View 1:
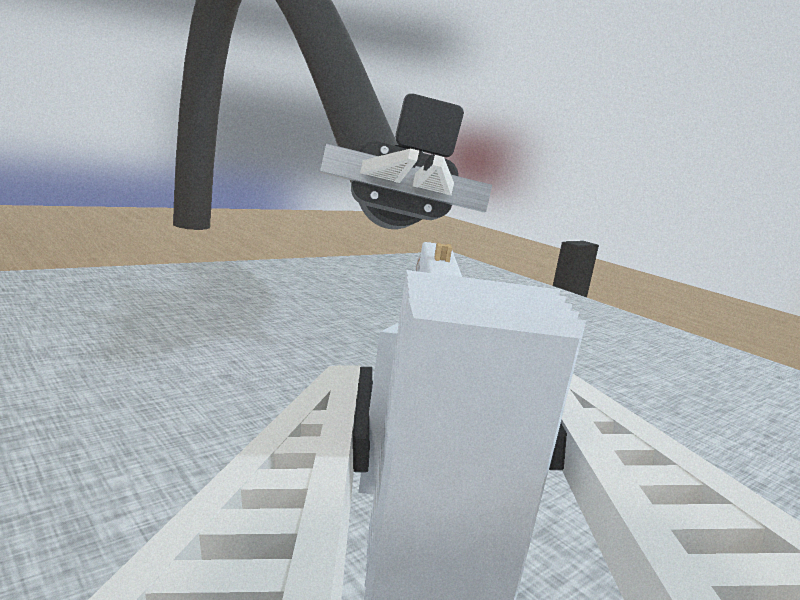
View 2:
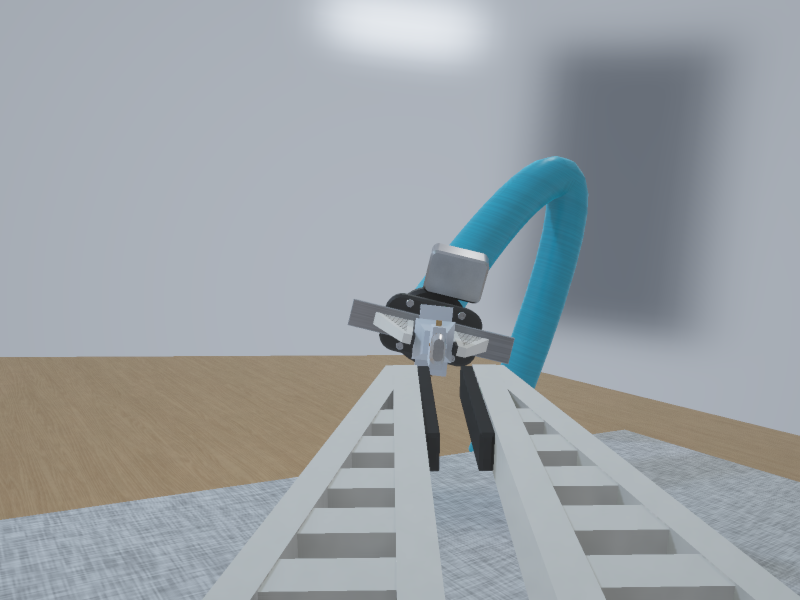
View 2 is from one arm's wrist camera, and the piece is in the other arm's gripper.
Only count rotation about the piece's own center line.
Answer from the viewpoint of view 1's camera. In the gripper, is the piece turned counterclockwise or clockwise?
Clockwise
